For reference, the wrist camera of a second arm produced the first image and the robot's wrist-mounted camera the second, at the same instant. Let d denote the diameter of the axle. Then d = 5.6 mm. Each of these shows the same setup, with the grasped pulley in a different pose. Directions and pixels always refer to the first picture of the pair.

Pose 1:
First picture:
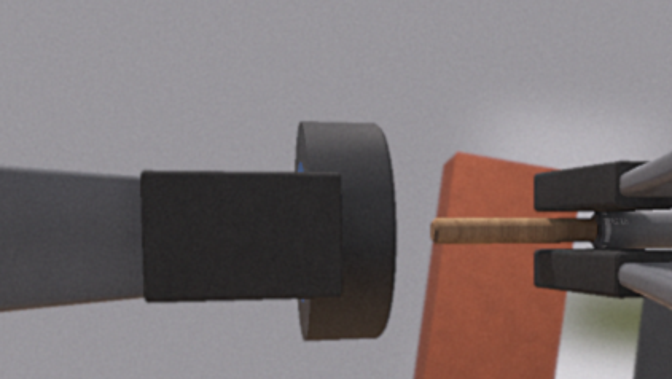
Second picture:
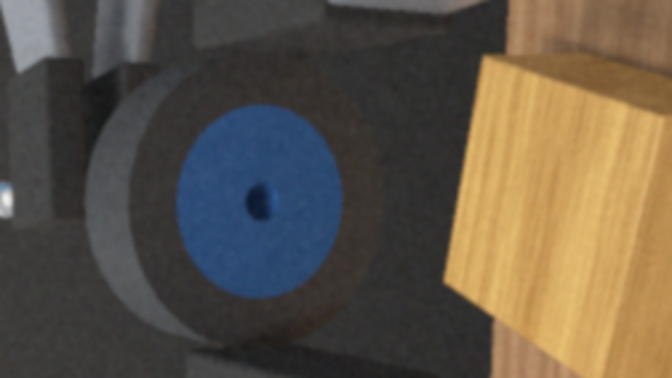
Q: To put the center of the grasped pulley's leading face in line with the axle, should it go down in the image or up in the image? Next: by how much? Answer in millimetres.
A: 0 mm
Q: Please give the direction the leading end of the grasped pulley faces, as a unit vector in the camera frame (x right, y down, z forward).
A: [0.97, -0.02, 0.23]

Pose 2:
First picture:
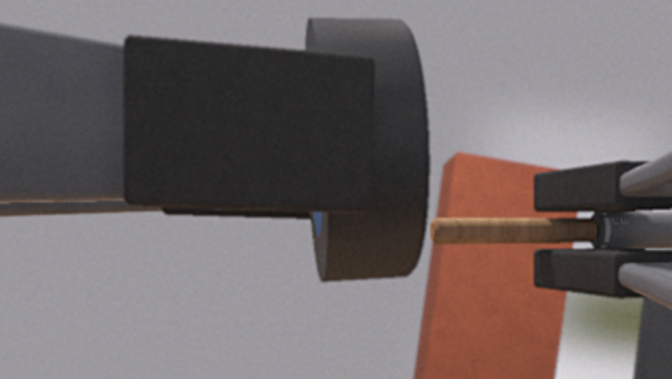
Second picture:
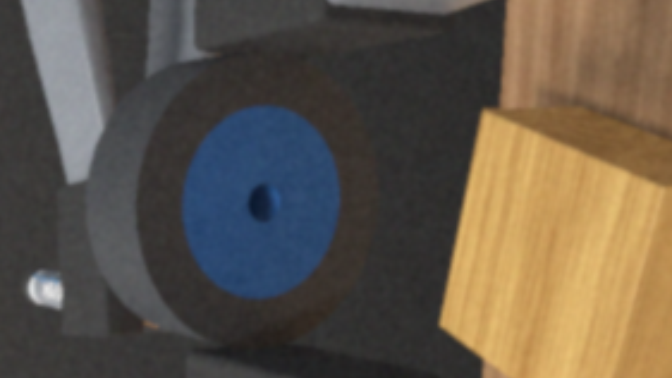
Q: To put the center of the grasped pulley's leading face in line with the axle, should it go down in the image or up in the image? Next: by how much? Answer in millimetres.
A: Down, 15 mm
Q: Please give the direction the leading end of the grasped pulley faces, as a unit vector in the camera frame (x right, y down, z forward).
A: [0.98, -0.06, 0.21]

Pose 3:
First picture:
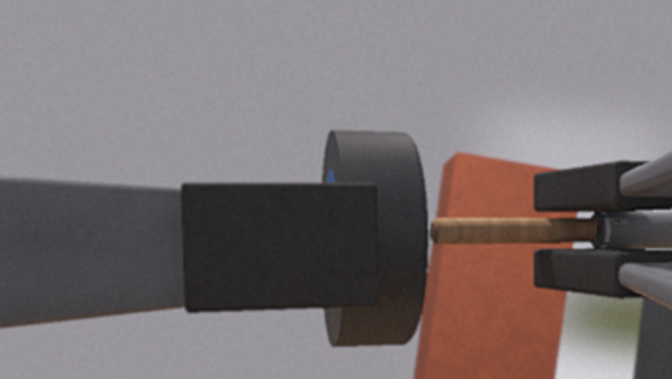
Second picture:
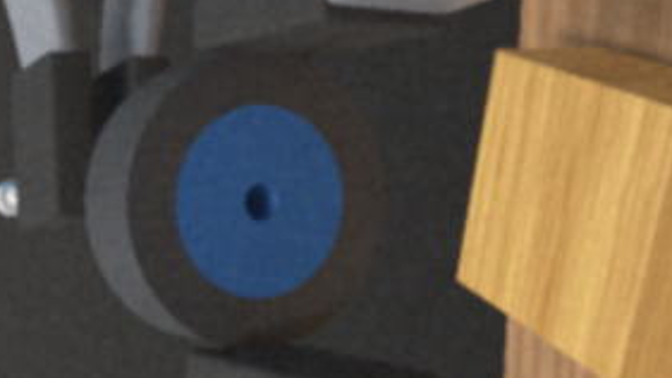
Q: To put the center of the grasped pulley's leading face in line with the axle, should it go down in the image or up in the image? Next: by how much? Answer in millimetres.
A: Up, 2 mm
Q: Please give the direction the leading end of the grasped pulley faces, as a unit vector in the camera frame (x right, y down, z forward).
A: [0.97, -0.01, 0.23]

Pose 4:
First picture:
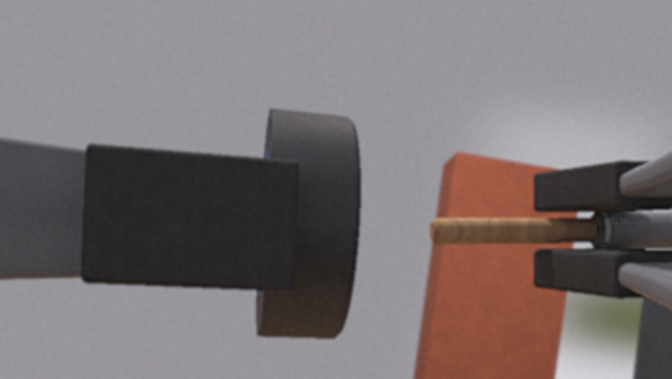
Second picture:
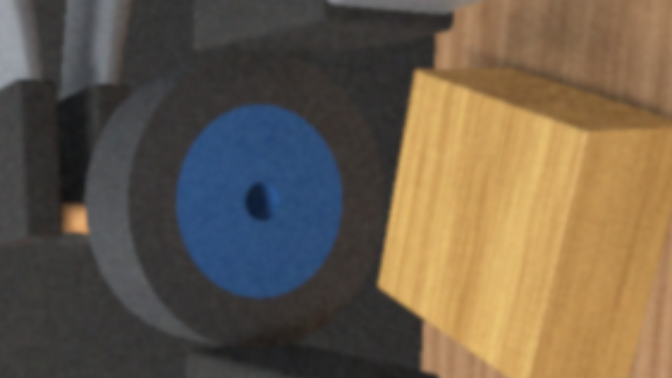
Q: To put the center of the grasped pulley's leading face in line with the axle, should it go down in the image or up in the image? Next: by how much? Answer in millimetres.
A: Down, 1 mm
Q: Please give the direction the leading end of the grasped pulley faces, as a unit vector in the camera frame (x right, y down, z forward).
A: [0.97, 0.05, 0.25]
